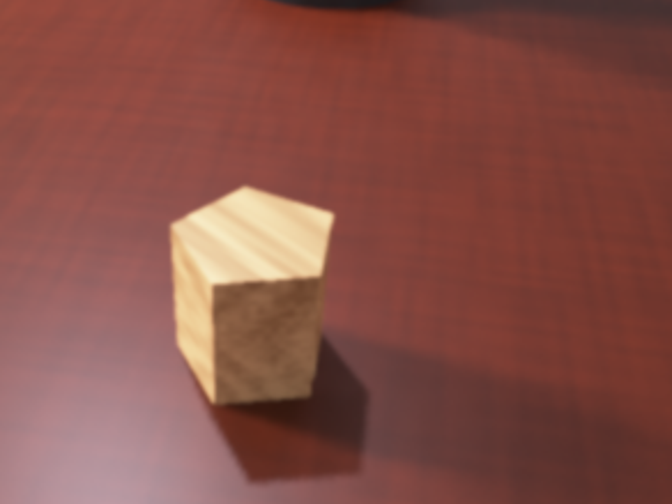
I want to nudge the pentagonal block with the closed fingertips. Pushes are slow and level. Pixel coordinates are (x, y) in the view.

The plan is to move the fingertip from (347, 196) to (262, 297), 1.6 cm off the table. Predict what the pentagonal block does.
It slides along with almost no turn.
